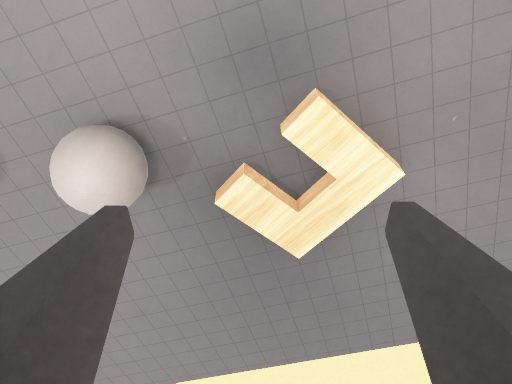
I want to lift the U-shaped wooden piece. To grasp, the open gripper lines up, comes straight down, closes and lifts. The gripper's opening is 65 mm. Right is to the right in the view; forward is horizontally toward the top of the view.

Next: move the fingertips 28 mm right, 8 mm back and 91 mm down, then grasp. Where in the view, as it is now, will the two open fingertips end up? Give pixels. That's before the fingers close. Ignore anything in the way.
(248, 112) and (385, 110)

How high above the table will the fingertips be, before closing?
7 mm

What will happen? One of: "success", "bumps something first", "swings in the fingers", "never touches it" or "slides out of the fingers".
slides out of the fingers
